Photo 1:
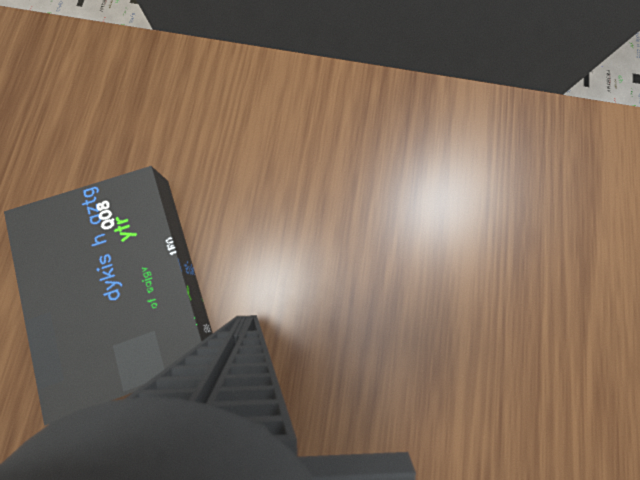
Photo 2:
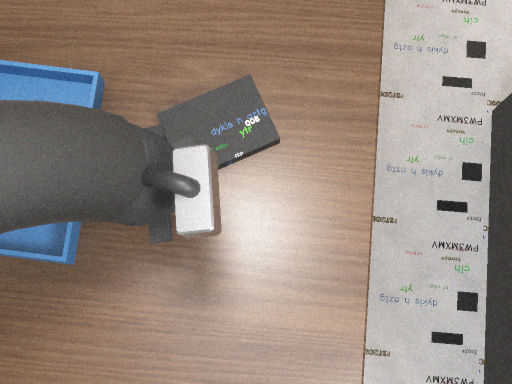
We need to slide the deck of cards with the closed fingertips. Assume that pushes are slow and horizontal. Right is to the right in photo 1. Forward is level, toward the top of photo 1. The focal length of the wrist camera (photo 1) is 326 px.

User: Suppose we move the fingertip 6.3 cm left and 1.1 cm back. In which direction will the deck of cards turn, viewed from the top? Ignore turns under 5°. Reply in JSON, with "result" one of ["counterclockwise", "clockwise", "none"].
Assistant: {"result": "clockwise"}

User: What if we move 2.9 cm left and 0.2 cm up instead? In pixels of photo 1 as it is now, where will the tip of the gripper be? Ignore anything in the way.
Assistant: [179, 334]

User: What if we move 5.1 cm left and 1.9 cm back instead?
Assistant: [126, 379]
